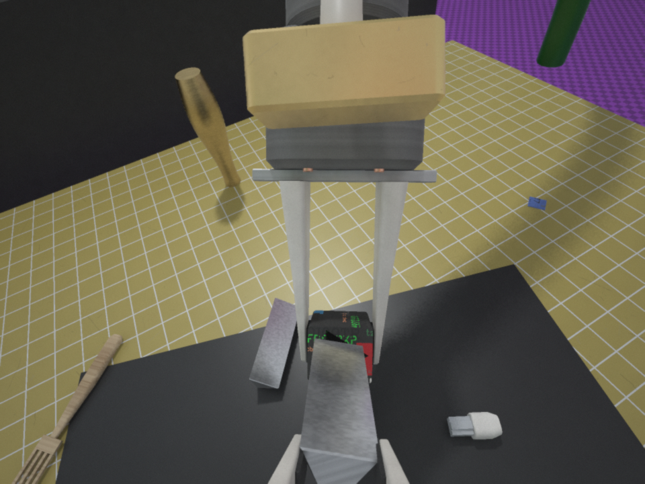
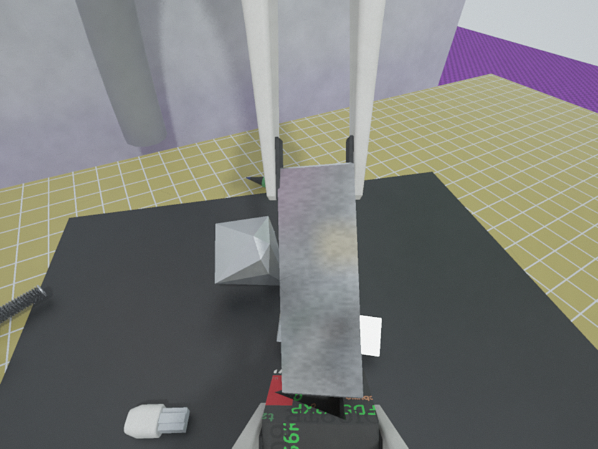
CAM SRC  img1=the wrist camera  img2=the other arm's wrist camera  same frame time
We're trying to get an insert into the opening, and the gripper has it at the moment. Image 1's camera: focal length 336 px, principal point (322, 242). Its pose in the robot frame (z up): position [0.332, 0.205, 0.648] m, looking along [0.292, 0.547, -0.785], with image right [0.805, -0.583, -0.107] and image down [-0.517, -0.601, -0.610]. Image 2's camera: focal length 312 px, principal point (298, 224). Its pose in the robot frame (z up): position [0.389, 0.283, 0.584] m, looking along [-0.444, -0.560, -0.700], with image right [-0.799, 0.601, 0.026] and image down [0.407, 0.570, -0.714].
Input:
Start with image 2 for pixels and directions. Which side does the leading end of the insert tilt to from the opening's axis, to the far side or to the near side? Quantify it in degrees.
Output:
near side, 7°
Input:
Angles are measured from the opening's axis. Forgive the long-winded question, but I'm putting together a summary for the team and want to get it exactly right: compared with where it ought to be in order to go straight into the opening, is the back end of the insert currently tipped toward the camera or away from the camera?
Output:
Away
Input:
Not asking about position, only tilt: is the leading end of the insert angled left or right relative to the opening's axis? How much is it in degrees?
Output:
right, 1°
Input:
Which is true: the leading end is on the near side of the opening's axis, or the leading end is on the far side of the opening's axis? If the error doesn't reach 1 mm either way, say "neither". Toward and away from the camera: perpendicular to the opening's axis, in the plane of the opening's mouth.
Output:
near side
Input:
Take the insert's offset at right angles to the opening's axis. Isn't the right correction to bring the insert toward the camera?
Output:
No
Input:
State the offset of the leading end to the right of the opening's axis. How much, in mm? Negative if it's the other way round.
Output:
1.8
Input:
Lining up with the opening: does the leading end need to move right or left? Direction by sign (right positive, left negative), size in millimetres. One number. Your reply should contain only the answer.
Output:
-1.8
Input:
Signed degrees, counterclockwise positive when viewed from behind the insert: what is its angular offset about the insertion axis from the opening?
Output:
+22
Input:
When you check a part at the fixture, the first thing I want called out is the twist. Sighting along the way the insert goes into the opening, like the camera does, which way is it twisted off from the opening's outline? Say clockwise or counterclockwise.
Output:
counterclockwise
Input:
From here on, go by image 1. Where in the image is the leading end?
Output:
(336, 354)
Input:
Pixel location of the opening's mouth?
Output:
(339, 354)
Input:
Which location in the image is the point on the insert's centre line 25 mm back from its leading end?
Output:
(336, 382)
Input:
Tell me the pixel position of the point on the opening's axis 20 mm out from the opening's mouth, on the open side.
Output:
(339, 371)
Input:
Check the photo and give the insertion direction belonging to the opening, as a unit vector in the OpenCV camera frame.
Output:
[0.05, -0.06, 1.00]
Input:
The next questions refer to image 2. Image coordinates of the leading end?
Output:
(324, 386)
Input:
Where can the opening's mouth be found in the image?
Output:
(319, 392)
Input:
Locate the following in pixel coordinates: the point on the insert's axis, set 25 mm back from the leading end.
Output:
(322, 309)
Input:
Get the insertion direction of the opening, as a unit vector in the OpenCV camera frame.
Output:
[0.02, 1.00, 0.06]
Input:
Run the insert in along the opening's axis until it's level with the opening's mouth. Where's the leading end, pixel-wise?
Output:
(324, 395)
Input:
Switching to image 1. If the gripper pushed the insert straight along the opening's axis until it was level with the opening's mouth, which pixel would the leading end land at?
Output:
(336, 351)
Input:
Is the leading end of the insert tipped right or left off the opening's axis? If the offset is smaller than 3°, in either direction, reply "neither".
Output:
neither
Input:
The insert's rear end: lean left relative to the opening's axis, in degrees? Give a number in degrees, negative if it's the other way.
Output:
-1
